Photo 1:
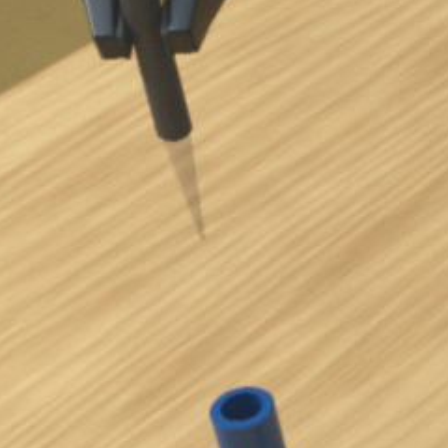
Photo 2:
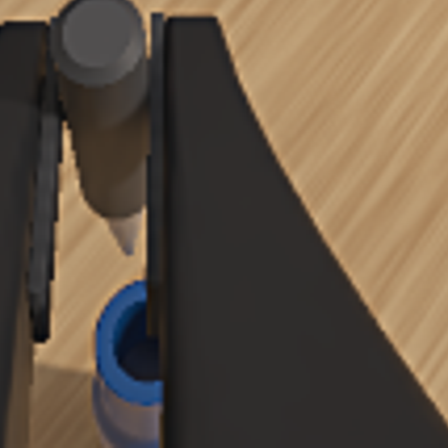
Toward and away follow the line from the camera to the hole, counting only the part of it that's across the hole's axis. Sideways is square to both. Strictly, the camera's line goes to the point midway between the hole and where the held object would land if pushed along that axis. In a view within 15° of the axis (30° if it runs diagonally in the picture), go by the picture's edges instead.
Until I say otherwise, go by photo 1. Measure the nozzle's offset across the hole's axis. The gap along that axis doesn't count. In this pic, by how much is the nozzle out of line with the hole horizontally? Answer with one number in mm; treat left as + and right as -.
-1 mm
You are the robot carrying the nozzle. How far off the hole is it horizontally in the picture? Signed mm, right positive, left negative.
+1 mm
